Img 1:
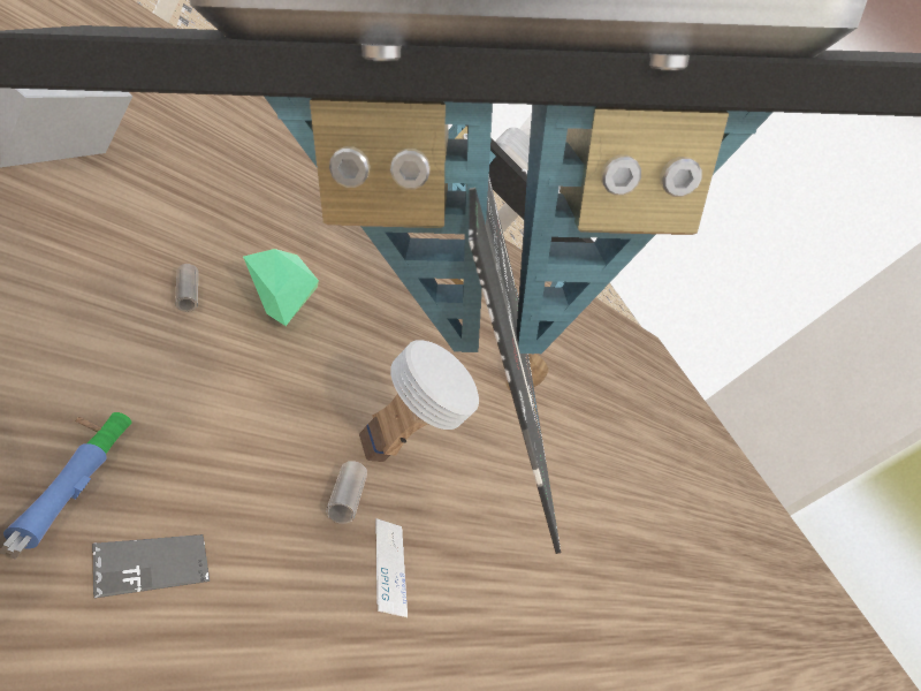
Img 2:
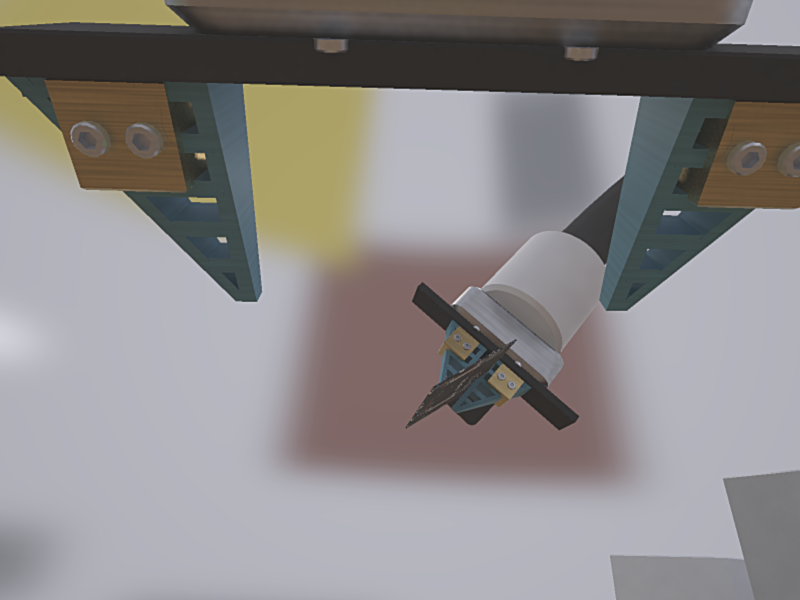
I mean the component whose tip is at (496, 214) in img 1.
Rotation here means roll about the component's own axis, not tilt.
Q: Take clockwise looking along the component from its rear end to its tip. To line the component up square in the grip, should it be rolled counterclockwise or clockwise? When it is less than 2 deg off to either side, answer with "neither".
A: clockwise
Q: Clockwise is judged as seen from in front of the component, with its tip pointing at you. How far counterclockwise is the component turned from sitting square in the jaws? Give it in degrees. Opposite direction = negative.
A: -17
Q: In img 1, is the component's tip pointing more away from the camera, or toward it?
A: away
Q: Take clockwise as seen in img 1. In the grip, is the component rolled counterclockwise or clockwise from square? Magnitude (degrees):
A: 17 deg counterclockwise
